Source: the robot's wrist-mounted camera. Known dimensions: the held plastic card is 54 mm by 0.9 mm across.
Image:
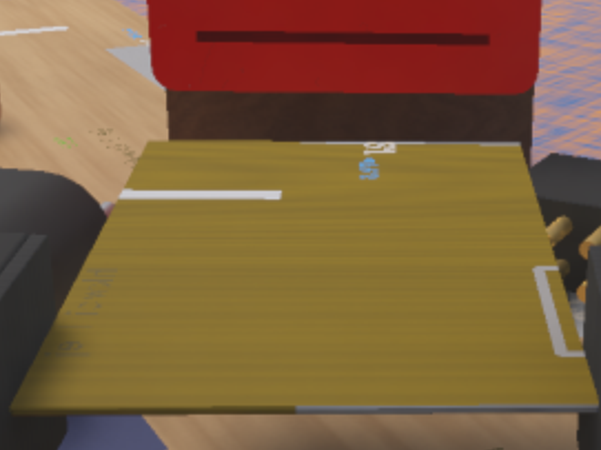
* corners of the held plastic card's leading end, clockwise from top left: (158, 140), (510, 142), (509, 148), (158, 146)
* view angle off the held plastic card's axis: 17°
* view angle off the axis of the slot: 13°
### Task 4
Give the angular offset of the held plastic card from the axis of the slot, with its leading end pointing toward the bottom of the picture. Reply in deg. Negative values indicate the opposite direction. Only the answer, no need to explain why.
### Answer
0
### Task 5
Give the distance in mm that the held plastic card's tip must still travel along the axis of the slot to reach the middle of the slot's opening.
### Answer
Unclear from nearly end-on: probably 53 to 82 mm. A look from the side would help.
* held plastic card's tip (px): (335, 144)
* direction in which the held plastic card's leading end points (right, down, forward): [-0.06, -0.40, 0.91]
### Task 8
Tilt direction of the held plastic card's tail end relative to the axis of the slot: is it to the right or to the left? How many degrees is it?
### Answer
0°
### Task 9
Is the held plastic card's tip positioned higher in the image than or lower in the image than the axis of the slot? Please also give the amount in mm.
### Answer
lower, 0.2 mm
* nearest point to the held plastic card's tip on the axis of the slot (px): (331, 142)
